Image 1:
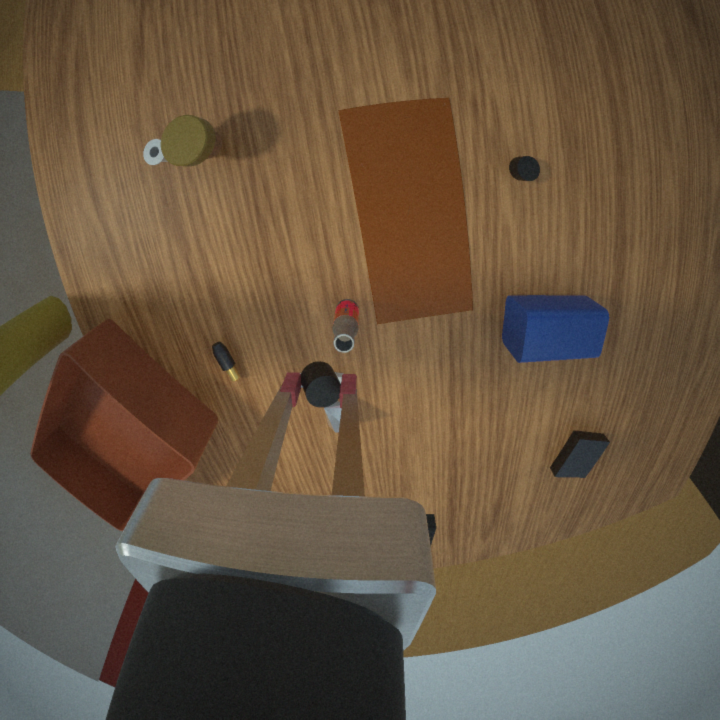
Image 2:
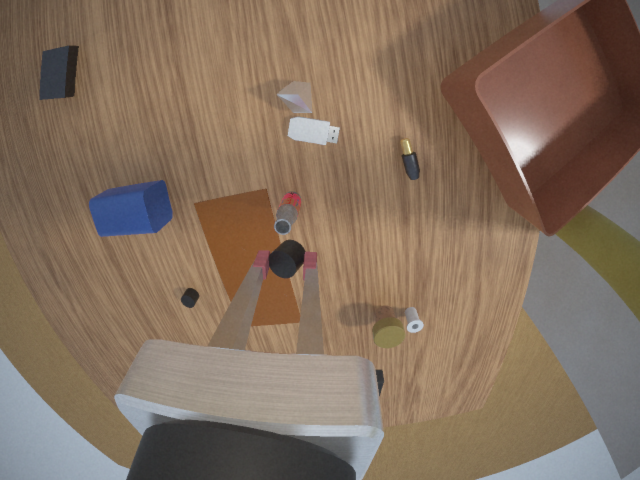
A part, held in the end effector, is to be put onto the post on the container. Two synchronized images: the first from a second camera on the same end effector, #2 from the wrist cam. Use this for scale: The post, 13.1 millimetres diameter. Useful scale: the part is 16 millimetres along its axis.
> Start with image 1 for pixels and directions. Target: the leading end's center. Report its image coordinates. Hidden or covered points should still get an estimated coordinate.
[317, 376]
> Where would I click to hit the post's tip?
[343, 343]
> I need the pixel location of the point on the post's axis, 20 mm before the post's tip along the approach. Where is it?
[342, 358]
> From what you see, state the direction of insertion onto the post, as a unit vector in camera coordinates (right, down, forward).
[0.00, -0.48, 0.88]
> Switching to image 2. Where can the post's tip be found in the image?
[282, 227]
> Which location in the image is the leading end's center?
[293, 252]
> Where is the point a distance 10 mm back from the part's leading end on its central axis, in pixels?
[285, 260]
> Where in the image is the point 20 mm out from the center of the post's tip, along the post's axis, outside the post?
[278, 239]
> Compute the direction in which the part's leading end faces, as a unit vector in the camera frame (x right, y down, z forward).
[0.36, -0.42, 0.83]
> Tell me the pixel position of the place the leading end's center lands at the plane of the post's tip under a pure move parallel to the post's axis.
[299, 227]
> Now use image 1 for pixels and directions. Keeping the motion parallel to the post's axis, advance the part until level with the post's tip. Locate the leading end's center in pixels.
[324, 344]
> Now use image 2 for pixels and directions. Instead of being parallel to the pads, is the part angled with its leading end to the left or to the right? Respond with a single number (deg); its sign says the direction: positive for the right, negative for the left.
+20
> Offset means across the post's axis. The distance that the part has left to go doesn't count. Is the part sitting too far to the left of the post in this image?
No
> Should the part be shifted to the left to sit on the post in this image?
Yes
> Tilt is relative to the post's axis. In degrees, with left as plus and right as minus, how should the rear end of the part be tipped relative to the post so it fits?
-18°
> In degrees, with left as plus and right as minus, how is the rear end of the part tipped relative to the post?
+18°
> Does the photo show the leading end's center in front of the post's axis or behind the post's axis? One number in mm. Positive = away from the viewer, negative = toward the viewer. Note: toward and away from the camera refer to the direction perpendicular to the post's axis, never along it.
-4.0
